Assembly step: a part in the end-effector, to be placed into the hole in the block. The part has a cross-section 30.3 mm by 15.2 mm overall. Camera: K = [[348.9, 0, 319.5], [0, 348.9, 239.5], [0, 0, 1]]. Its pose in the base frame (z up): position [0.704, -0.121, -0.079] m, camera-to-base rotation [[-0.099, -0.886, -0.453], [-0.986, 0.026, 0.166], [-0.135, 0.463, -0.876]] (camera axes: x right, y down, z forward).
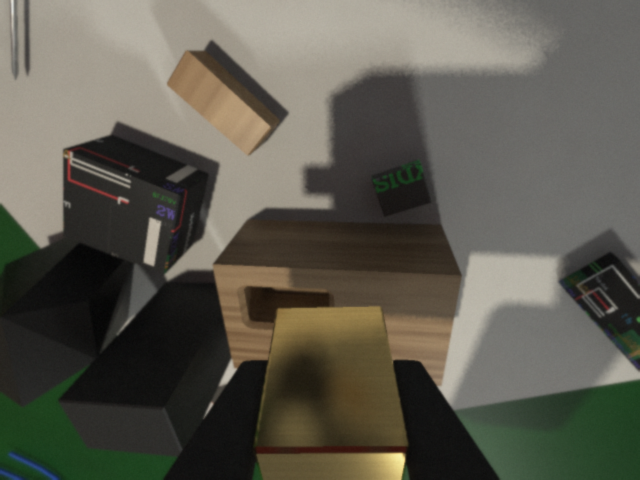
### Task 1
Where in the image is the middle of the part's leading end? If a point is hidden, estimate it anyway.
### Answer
[329, 324]

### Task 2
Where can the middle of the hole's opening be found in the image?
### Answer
[286, 309]

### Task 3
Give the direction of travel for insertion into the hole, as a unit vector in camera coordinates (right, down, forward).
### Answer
[0.14, -0.46, 0.88]

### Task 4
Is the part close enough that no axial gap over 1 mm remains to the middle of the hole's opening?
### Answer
No

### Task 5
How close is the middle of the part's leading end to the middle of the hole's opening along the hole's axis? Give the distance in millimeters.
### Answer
21 mm

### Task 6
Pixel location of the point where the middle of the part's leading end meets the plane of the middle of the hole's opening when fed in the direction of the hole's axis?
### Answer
[336, 283]

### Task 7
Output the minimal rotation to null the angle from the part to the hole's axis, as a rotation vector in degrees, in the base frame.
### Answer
[-6, 5, 0]

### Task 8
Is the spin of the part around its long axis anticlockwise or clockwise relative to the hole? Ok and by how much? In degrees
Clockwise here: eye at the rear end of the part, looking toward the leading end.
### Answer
0°

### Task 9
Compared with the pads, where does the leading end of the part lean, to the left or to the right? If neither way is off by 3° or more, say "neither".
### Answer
neither

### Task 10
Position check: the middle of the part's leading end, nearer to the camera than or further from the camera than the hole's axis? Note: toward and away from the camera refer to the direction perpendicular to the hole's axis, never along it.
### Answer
Nearer

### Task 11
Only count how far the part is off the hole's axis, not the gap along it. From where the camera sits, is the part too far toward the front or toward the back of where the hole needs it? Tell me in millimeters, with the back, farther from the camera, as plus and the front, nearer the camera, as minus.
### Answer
-18 mm

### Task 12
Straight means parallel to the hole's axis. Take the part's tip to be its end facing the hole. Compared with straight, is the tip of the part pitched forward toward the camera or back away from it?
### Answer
The tip is pitched forward toward the camera.

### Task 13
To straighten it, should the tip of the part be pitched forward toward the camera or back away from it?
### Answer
The tip should be pitched back away from the camera.

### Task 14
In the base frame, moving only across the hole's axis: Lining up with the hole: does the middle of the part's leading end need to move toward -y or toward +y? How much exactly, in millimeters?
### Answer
20 mm +y

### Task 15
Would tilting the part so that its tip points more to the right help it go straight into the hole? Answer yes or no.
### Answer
yes

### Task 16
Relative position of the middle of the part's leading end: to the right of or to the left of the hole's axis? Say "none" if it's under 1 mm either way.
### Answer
Right
